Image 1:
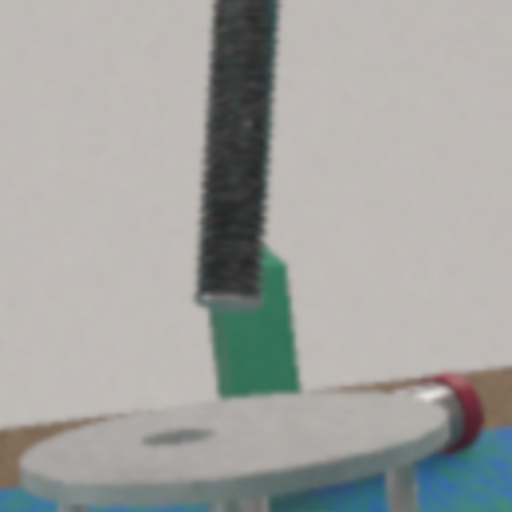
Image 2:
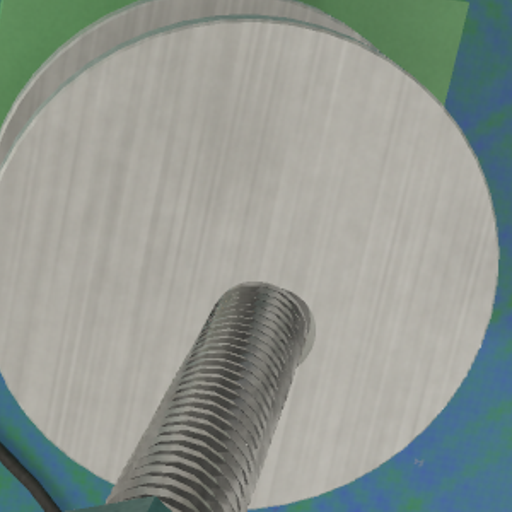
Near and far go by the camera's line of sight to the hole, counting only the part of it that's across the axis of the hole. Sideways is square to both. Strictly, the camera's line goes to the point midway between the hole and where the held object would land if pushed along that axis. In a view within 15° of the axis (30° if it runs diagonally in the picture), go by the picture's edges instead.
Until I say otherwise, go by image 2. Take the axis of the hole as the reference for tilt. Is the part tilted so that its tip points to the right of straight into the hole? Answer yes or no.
yes
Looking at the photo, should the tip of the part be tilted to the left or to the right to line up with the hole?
To the left.
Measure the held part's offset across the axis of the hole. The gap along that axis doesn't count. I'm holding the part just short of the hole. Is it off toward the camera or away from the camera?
It's off toward the camera.
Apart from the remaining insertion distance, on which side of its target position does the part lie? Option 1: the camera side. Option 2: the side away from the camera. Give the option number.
1
